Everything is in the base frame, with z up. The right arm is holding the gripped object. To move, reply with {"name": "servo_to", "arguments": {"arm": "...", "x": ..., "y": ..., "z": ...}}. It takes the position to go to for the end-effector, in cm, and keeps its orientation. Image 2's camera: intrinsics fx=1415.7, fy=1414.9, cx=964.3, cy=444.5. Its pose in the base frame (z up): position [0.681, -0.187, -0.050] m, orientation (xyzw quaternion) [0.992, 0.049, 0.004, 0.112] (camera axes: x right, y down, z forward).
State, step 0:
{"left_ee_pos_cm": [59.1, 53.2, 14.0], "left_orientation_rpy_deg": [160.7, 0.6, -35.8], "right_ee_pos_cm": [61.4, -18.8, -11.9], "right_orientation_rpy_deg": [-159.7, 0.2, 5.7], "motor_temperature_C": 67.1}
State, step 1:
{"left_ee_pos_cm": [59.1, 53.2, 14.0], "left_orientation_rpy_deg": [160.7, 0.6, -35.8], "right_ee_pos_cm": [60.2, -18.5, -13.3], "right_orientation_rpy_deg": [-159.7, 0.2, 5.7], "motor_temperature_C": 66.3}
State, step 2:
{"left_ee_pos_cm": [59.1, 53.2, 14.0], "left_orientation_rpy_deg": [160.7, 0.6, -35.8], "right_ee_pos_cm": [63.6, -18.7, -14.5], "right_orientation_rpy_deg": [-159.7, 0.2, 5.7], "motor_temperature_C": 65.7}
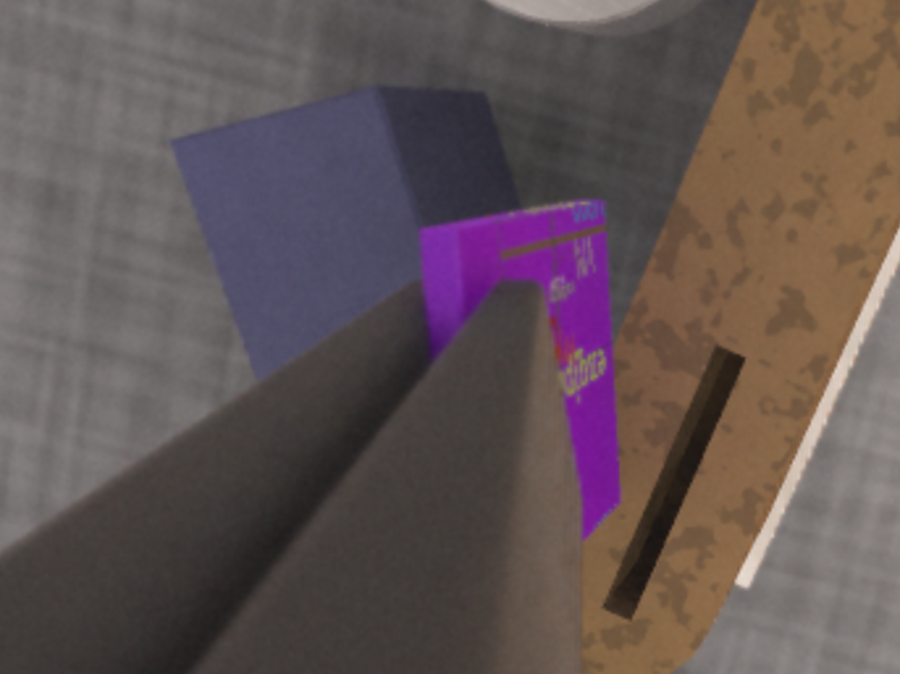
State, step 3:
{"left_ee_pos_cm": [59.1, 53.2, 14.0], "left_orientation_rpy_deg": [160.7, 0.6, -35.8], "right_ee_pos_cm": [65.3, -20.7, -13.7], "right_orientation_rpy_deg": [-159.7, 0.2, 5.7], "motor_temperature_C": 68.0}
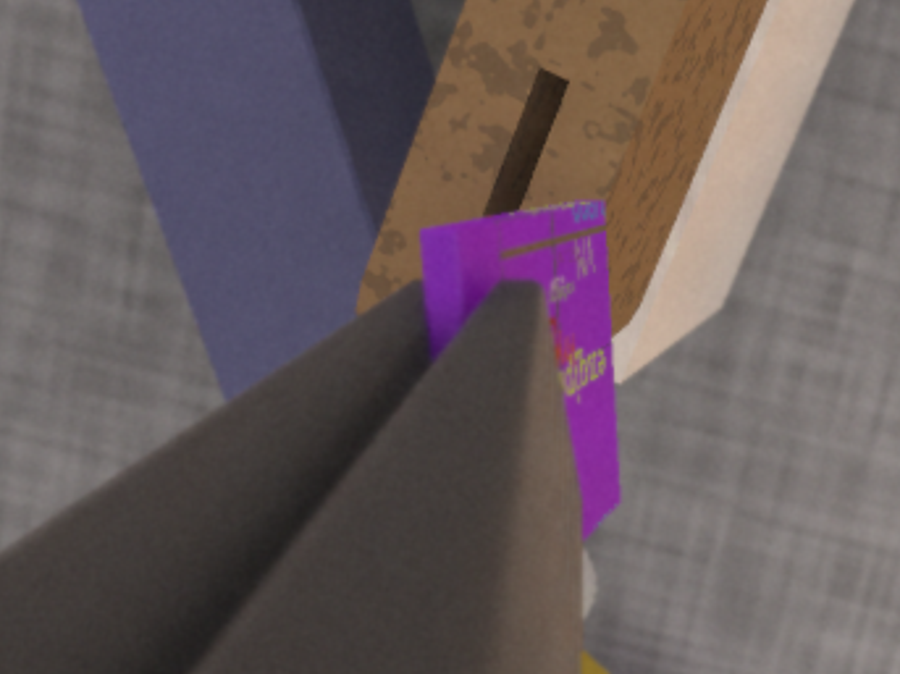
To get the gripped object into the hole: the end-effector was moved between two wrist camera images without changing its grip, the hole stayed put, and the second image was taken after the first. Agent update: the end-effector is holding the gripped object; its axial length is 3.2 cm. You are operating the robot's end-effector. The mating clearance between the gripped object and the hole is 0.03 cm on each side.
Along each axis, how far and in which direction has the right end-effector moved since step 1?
[5.1, -2.2, -0.4]

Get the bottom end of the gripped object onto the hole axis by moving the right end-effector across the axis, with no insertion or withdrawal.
{"name": "servo_to", "arguments": {"arm": "right", "x": 64.2, "y": -19.7, "z": -13.7}}

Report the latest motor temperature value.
68.0 C
